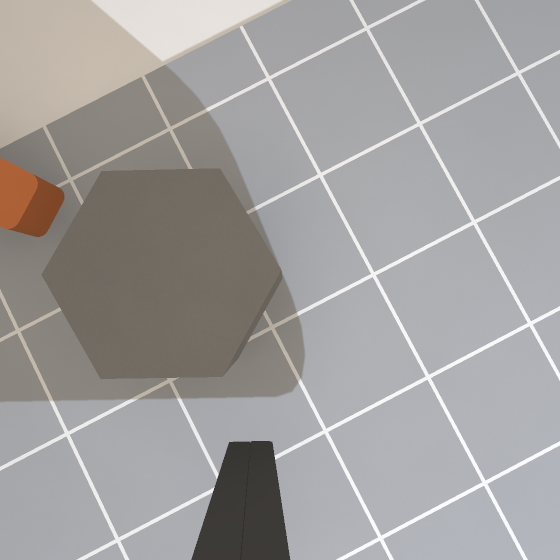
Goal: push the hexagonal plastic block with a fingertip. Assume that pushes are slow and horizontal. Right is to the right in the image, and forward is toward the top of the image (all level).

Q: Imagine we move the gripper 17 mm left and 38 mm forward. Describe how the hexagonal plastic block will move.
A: It slides along with almost no turn.
